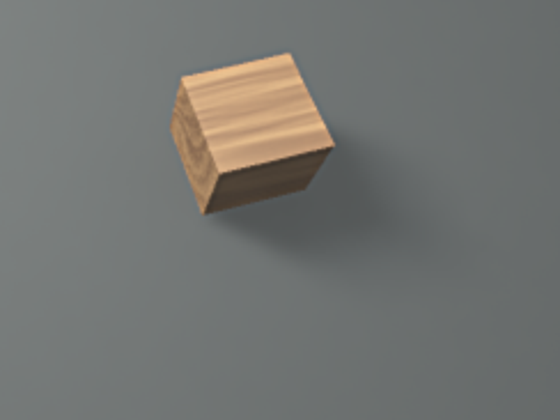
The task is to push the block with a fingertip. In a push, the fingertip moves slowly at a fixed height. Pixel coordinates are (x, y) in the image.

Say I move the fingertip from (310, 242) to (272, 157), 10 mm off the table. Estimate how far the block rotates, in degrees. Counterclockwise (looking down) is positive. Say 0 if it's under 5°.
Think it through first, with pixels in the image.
In the image, it goes mostly up.
The center of mass is at (245, 135). Projected to the push's height, it's at (241, 144).
The push's line passes right of the center of mass.
Pushing up, right of the center of mass, turns it counterclockwise.
Answer: 26
